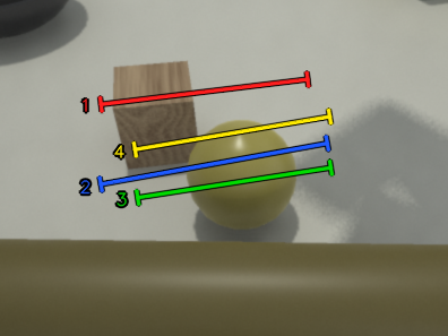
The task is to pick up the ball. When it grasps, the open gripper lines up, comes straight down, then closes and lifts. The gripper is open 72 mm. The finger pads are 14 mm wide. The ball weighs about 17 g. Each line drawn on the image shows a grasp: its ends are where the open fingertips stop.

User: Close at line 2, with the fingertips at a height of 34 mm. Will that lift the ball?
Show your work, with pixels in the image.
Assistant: Open fingertips: [100, 184] and [327, 143]
Way in: clear.
The fingers overlap it by 4 mm from their tips.
They meet a corner or a slope.
That's too steep for friction to hold.
Answer: No
